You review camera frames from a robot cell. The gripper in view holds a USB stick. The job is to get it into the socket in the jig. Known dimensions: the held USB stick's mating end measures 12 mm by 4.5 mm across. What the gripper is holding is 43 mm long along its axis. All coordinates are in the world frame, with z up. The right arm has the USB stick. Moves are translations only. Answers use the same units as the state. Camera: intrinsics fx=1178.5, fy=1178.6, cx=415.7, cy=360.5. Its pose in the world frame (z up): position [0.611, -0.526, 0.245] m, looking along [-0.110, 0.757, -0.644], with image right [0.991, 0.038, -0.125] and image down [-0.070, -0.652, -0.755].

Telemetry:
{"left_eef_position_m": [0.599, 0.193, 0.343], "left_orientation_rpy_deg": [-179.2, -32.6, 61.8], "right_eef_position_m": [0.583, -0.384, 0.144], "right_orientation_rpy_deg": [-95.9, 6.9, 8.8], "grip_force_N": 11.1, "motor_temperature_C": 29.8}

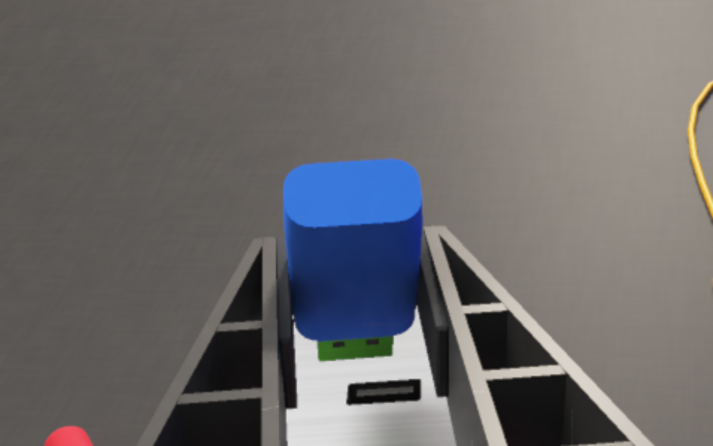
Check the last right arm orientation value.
[-95.9, 6.9, 8.8]

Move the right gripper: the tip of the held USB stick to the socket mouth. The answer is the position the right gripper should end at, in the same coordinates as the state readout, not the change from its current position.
[0.586, -0.383, 0.133]
